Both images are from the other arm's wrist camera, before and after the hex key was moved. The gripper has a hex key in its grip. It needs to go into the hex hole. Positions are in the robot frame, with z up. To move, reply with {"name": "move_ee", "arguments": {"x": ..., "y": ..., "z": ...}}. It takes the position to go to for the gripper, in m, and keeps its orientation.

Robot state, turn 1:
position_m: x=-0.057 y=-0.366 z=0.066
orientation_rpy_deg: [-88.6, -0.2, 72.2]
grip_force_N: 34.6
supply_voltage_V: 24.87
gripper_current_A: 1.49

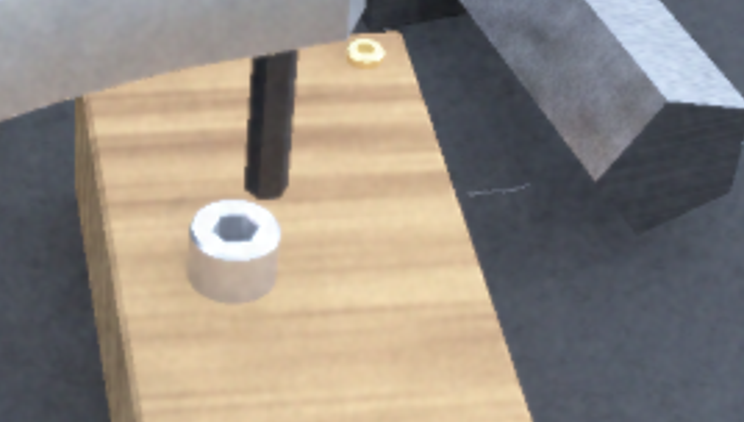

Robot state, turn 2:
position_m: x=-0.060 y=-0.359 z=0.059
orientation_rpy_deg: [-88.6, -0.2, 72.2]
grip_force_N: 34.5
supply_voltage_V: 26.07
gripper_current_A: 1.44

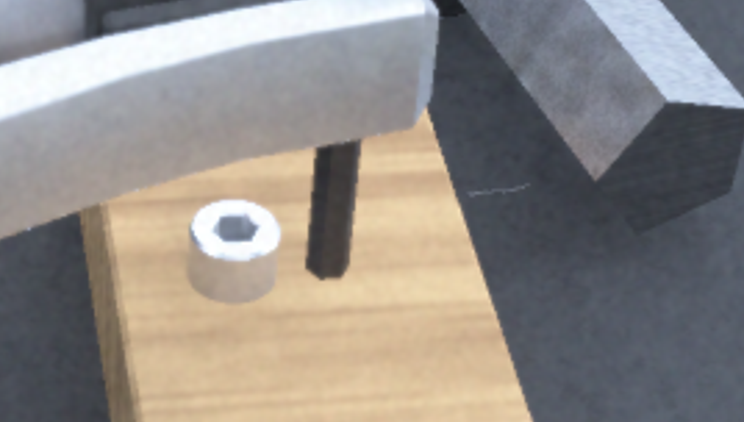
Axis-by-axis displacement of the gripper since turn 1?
x=-0.003 y=0.007 z=-0.007
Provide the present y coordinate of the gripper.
-0.359
